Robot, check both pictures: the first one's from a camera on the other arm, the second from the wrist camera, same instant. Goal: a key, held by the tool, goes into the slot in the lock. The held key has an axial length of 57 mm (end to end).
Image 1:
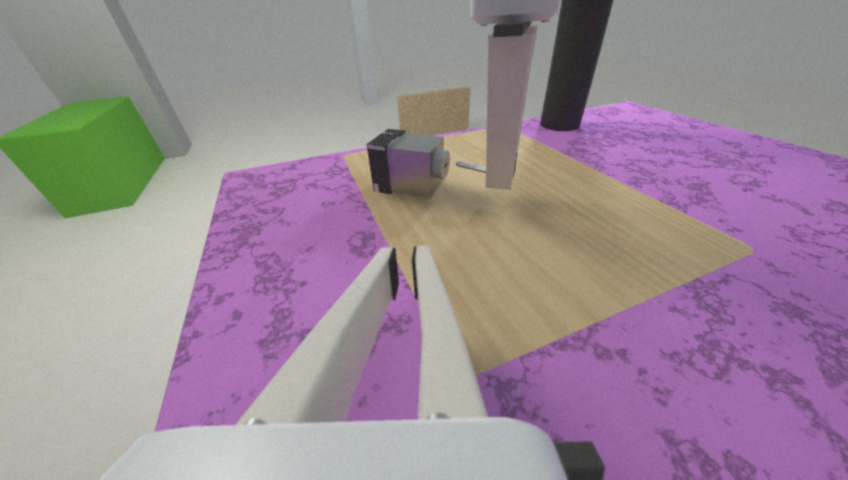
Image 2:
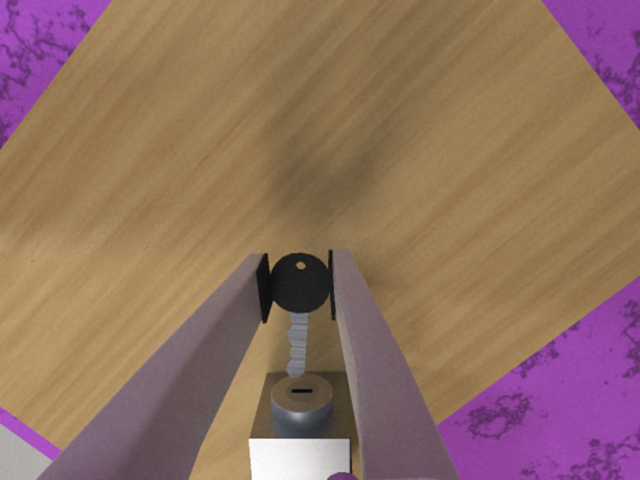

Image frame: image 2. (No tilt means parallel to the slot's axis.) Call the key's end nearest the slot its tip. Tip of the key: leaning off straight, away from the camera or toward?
Toward

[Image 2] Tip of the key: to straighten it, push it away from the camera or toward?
Away

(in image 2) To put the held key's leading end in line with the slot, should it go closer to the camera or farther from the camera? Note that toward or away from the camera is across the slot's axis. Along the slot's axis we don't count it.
farther

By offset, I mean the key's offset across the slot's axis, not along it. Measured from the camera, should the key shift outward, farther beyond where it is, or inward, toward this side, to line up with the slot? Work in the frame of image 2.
Outward

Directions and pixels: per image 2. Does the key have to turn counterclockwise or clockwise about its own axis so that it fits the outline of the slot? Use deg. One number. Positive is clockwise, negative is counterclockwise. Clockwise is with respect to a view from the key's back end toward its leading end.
0.0

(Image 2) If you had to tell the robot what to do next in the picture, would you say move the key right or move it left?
I'd say move it right.

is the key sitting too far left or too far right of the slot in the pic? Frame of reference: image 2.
too far left

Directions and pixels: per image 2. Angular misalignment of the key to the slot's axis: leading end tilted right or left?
left

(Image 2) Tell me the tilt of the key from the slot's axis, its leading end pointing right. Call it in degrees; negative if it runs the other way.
-5.5
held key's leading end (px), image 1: (455, 162)
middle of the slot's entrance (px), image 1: (446, 164)
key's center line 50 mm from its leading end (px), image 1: (506, 174)
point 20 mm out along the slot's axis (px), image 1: (465, 167)
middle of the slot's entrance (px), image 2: (301, 391)
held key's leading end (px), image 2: (294, 376)
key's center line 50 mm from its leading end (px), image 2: (300, 269)
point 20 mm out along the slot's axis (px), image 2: (300, 352)
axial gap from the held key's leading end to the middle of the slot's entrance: 9 mm
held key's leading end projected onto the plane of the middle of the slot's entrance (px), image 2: (295, 393)
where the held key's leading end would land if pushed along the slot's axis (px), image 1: (447, 161)

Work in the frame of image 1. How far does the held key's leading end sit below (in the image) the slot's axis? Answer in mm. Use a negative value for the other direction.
-3
